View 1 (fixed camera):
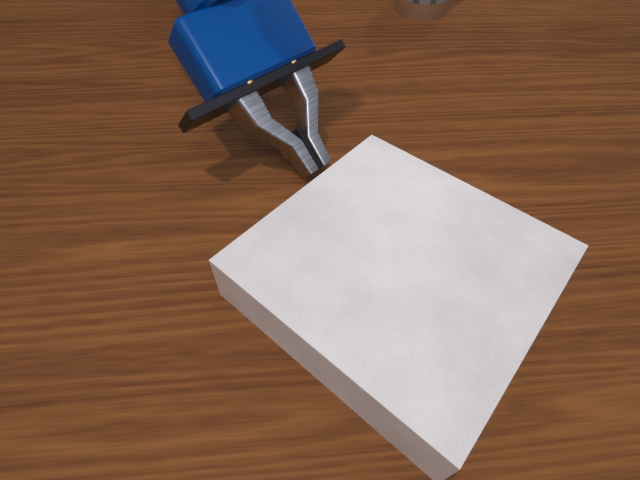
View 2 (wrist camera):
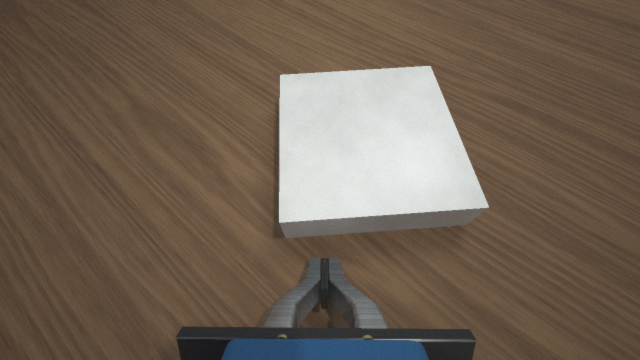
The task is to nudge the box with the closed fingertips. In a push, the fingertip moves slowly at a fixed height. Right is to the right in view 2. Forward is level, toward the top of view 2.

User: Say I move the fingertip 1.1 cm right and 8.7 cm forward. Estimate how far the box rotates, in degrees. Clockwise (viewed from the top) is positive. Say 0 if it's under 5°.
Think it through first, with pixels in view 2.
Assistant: The push goes from (324, 266) to (337, 153).
In view 2, it goes mostly up.
The center of mass is at (365, 143). Projected to the push's height, it's at (363, 150).
The push's line passes left of the center of mass.
Pushing up, left of the center of mass, turns it clockwise.
Answer: 16
